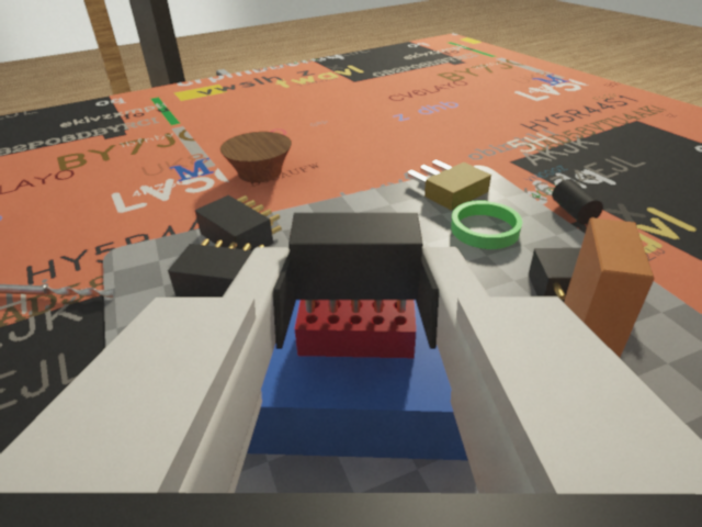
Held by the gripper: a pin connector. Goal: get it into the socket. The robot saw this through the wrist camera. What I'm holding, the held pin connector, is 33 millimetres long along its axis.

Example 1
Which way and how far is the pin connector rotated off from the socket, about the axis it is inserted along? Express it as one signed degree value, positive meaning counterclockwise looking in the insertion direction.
+2°
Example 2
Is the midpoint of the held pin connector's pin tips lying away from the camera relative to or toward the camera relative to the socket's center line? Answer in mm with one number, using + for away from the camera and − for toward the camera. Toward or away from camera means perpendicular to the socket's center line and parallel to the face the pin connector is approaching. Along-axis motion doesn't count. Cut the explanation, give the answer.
0.0
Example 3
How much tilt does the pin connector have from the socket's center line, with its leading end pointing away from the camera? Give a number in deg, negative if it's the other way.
3
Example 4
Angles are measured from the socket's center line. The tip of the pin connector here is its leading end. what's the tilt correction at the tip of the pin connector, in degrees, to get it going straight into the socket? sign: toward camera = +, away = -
+3°
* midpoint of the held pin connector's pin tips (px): (355, 302)
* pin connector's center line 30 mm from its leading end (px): (355, 235)
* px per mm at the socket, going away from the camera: 1.9
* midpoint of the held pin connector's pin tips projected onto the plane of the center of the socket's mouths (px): (356, 312)
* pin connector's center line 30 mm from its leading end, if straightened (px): (354, 232)
